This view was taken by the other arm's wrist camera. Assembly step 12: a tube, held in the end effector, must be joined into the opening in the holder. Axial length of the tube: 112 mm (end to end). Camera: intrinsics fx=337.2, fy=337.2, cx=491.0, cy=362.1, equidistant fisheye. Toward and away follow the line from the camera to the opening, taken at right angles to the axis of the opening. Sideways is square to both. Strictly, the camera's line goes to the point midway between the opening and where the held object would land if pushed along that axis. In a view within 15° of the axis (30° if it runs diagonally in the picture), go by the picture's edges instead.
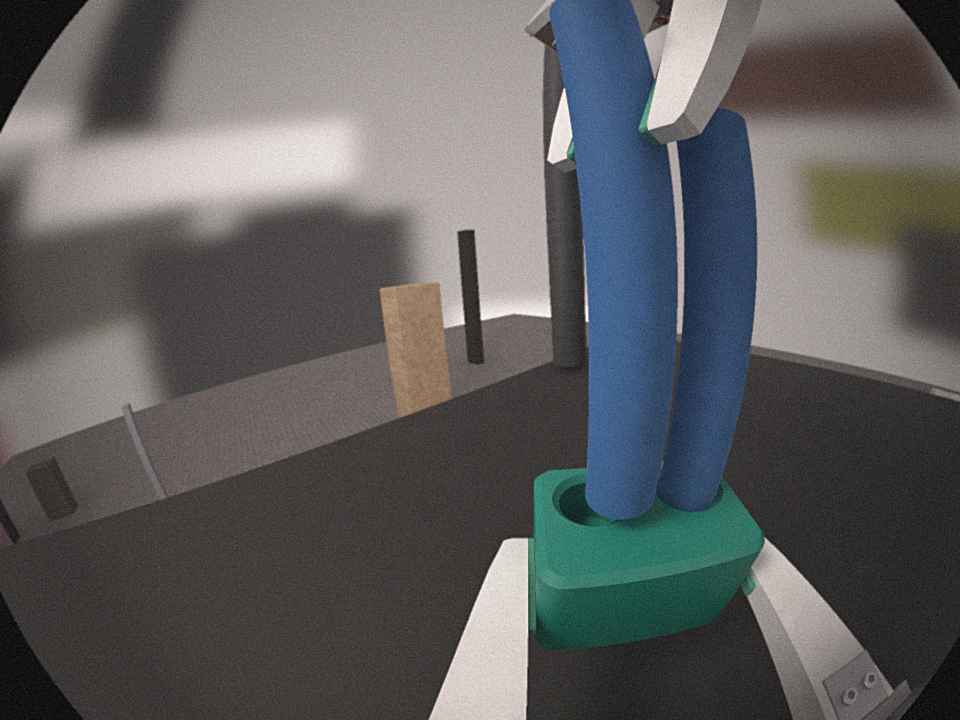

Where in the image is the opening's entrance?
[592, 497]

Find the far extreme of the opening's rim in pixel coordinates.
[596, 477]

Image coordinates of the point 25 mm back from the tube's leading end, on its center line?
[629, 406]

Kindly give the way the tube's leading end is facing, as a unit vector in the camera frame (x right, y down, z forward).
[0.10, 0.94, 0.32]

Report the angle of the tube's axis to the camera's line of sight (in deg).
48

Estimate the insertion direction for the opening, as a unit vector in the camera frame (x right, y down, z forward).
[0.07, 0.95, 0.31]

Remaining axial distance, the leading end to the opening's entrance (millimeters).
5 mm

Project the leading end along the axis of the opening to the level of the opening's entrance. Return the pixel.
[617, 509]

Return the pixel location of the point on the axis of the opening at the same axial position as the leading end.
[594, 482]

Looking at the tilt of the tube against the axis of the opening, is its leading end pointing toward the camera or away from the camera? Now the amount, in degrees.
2 degrees away

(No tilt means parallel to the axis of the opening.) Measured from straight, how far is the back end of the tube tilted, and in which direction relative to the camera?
2°, toward the camera

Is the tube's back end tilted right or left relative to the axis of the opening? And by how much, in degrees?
2 degrees left

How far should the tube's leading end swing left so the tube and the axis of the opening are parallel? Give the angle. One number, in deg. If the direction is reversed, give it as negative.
2

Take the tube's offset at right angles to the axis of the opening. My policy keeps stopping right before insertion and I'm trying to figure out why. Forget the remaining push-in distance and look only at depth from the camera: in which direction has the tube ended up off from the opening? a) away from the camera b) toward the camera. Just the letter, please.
b

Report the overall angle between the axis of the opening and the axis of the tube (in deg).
2
